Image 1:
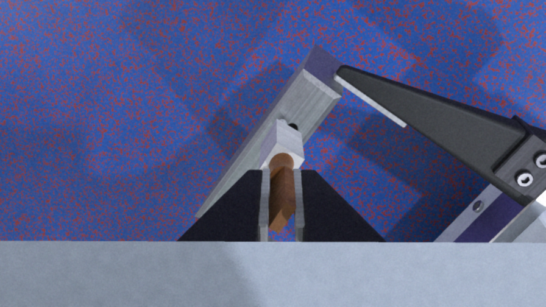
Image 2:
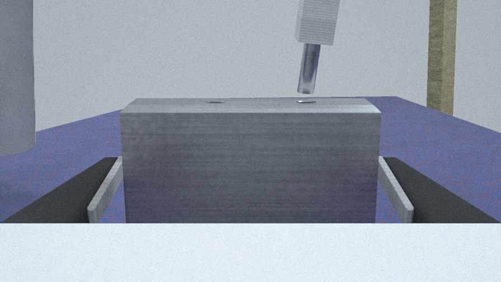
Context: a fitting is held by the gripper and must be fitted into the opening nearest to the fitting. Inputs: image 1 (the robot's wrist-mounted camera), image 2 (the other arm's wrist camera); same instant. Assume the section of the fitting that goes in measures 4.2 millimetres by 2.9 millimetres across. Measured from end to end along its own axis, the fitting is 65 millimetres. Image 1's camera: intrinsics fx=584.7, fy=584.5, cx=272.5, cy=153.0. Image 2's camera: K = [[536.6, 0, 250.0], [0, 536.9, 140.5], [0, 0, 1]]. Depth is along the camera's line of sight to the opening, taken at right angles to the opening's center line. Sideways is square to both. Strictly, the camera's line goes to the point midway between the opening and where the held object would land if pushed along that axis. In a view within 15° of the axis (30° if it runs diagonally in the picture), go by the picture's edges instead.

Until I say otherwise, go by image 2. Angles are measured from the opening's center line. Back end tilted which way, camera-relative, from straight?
Toward the camera.
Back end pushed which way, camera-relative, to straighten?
Away from the camera.
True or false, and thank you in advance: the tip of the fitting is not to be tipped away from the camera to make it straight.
True
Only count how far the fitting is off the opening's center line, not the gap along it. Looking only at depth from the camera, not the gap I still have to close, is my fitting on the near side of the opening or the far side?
It's on the far side.
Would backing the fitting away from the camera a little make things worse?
Yes
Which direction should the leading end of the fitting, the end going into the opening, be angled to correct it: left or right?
right
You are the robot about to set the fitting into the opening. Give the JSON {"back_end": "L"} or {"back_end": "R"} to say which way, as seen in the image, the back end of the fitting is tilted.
{"back_end": "R"}
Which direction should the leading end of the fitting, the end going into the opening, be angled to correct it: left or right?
right
